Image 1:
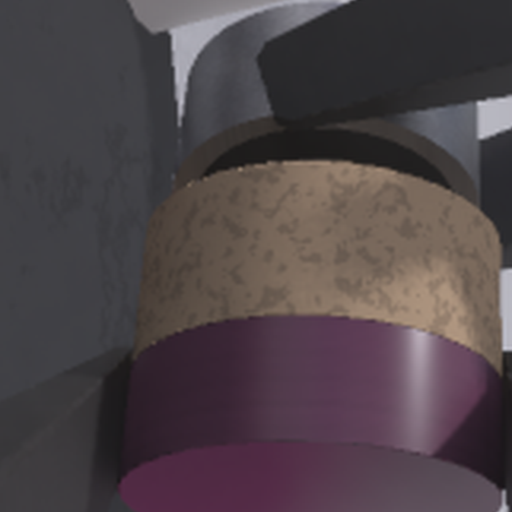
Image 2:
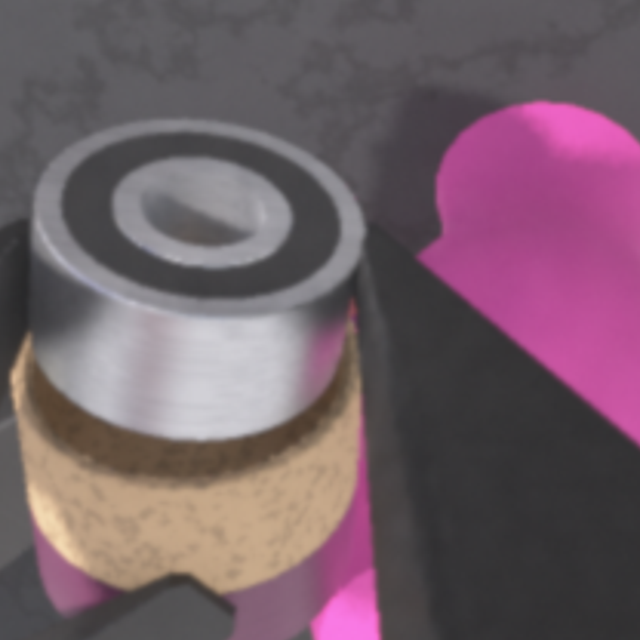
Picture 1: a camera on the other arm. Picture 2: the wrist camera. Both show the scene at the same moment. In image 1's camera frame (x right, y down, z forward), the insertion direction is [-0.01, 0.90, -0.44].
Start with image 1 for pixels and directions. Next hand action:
Swing the grasped bearing's back end 8° to the near side, pivoting on its leading end. Then guide it straight in.
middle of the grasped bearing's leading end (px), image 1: [326, 210]
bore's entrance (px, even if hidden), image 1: [324, 247]
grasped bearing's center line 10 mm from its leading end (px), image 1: [329, 154]
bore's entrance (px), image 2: [188, 354]
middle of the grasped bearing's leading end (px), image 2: [186, 323]
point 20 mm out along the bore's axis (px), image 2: [183, 240]
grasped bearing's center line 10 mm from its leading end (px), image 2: [194, 266]
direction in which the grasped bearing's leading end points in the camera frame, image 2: [-0.16, 0.83, 0.53]
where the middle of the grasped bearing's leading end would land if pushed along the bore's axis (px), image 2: [188, 354]
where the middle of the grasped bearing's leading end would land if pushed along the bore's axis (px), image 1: [324, 247]
